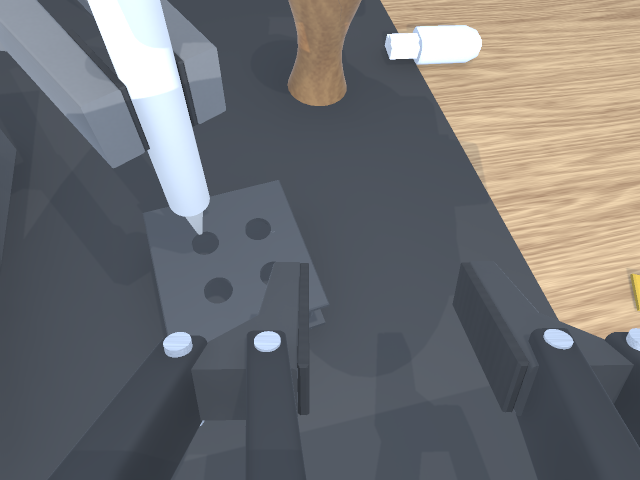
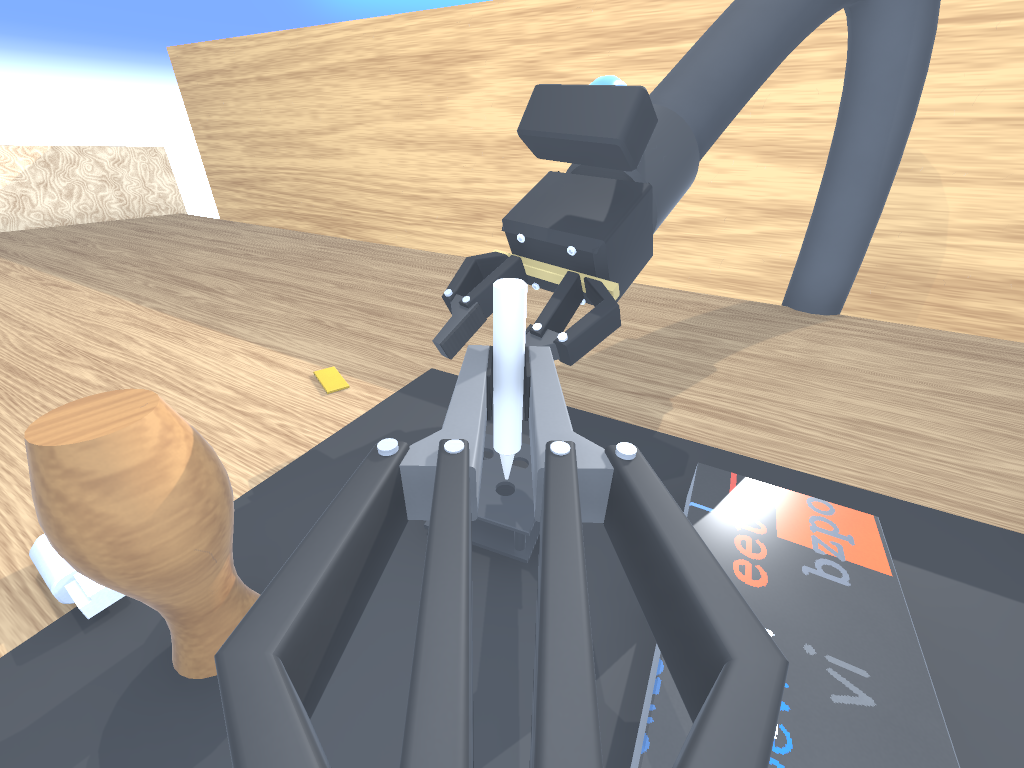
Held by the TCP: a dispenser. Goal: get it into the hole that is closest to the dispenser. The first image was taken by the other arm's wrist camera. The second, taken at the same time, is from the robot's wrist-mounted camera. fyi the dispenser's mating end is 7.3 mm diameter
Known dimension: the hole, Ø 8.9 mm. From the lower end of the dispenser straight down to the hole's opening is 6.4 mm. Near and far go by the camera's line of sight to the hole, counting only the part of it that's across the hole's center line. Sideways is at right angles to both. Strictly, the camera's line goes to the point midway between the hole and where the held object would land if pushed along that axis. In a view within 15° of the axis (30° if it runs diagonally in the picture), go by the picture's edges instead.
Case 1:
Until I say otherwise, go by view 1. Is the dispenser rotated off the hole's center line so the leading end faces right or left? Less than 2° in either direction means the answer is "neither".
neither
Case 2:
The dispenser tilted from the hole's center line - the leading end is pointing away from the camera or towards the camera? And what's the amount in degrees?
0°
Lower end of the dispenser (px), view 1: (200, 232)
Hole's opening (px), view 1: (205, 243)
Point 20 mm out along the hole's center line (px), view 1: (194, 208)
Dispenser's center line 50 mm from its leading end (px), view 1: (161, 112)
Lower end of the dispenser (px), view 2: (506, 478)
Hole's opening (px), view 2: (505, 488)
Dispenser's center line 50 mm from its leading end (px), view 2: (508, 376)
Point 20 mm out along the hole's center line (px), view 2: (505, 452)
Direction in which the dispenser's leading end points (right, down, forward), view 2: [-0.02, 0.87, 0.50]
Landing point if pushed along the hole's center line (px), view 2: (506, 489)
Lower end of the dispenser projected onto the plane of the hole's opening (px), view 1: (203, 242)
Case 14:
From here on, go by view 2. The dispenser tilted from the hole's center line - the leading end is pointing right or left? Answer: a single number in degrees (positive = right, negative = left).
0
